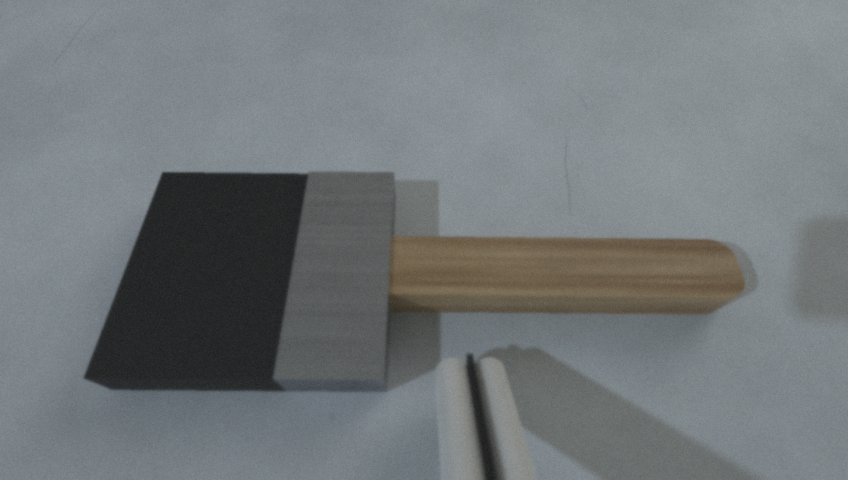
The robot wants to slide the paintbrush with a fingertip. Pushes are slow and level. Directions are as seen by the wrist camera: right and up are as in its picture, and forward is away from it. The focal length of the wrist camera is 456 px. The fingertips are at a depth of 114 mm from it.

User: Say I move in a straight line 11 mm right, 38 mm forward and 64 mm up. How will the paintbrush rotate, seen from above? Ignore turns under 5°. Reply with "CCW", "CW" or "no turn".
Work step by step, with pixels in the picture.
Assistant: The push goes from (468, 371) to (489, 147).
In the picture, it goes mostly up.
The center of mass is at (363, 273).
The push's line passes right of the center of mass.
Pushing up, right of the center of mass, turns it counterclockwise.
Answer: CCW
